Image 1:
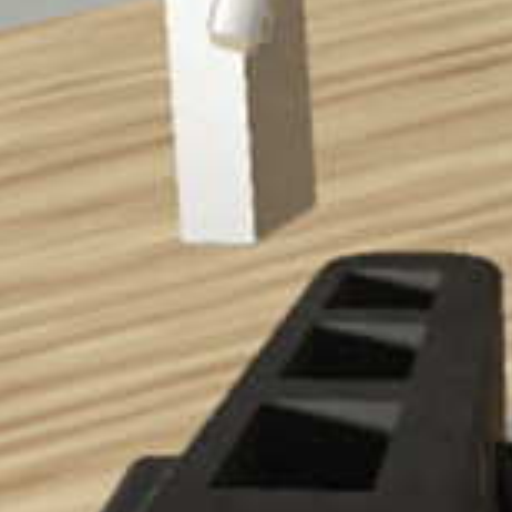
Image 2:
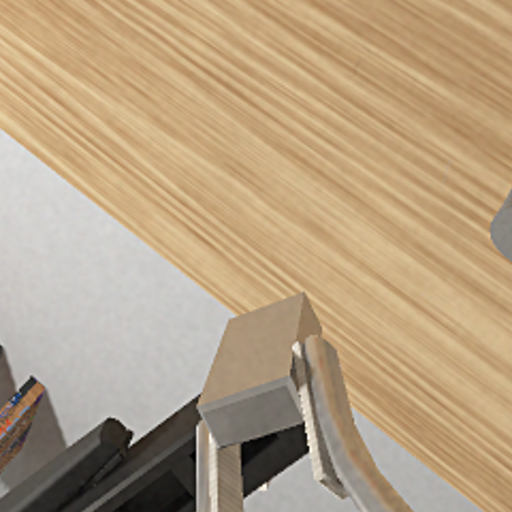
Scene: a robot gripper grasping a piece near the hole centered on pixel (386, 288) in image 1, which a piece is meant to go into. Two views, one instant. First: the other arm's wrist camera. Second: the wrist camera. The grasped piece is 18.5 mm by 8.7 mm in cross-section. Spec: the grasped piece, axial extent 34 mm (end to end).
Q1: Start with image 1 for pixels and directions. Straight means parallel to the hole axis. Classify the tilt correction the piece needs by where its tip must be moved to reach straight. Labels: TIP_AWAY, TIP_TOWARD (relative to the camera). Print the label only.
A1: TIP_TOWARD

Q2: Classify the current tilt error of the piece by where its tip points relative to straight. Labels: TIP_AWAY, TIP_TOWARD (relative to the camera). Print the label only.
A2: TIP_AWAY

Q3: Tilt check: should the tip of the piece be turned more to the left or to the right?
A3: left

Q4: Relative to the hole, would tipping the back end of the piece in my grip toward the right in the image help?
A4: Yes

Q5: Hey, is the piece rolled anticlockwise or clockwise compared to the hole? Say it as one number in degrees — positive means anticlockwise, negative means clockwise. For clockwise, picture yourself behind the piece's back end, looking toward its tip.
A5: -14

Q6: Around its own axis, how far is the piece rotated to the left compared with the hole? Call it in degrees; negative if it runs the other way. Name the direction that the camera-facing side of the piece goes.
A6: 14

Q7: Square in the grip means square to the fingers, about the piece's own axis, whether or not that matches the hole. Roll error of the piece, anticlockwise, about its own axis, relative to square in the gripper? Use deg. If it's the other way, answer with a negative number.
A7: -17

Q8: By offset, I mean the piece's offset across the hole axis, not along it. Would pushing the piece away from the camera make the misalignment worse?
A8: Yes

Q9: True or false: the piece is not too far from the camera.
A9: False
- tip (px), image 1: (252, 229)
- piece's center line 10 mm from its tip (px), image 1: (247, 142)
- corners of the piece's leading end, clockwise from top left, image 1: (194, 247), (255, 212), (307, 213), (250, 249)
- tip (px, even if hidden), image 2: (275, 321)
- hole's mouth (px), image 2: (235, 448)
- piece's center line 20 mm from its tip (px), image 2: (263, 372)
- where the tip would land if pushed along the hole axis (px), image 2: (275, 318)
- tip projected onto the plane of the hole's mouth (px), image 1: (253, 241)

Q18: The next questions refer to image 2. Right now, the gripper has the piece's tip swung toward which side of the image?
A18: Right

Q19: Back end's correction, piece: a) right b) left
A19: a
